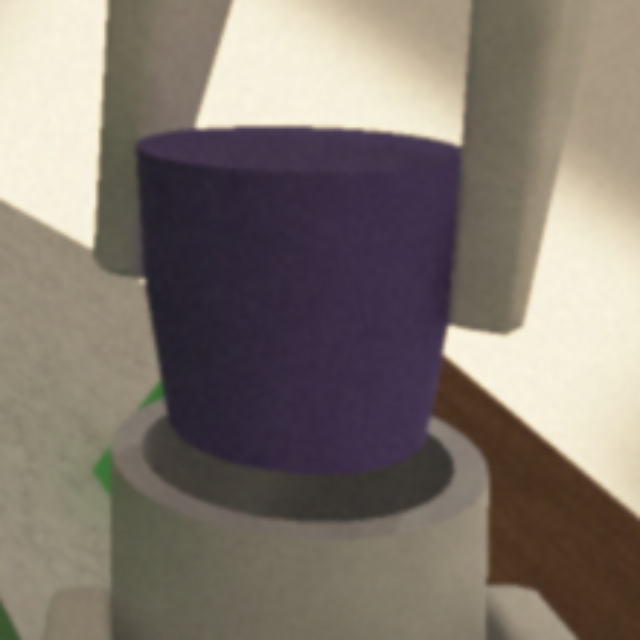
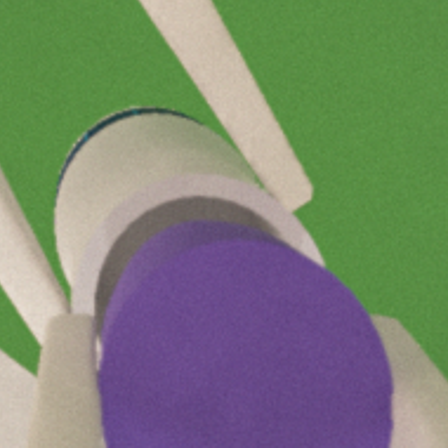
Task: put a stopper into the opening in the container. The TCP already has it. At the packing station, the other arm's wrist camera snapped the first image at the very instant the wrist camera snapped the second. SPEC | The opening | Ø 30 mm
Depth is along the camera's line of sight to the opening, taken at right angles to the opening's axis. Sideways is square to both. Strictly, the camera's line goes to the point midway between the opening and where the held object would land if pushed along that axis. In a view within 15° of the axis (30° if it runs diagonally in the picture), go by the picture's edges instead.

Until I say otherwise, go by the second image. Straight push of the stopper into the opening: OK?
Yes. It's lined up and straight, so push it straight in.
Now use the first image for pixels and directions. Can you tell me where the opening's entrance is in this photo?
[294, 449]
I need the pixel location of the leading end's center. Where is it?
[294, 419]
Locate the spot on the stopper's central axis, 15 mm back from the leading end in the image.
[296, 267]
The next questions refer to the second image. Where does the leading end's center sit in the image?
[206, 316]
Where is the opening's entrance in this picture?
[202, 309]
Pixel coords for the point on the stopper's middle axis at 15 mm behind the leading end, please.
[225, 355]
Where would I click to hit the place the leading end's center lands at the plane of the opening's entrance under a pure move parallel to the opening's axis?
[202, 309]
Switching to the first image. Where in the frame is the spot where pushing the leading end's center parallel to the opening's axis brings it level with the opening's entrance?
[294, 449]
